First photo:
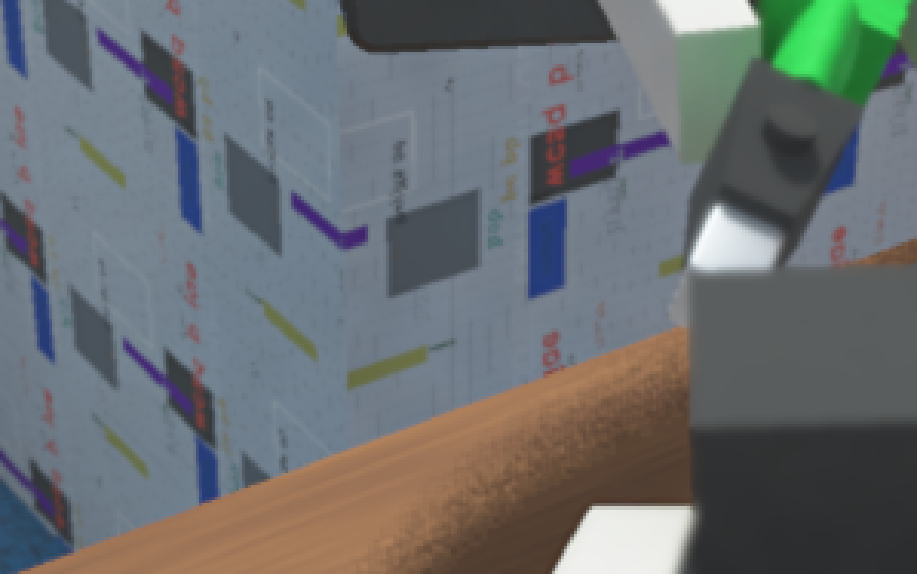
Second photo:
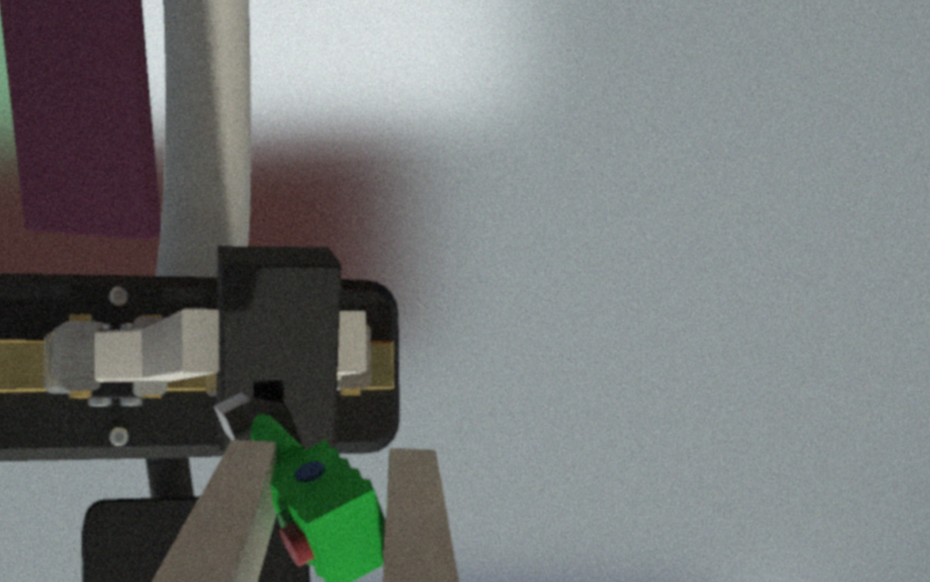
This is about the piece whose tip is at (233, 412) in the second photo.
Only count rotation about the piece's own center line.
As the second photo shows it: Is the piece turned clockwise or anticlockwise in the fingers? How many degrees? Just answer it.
anticlockwise, 22°

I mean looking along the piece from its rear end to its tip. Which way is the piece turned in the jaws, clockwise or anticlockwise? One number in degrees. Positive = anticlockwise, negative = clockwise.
22
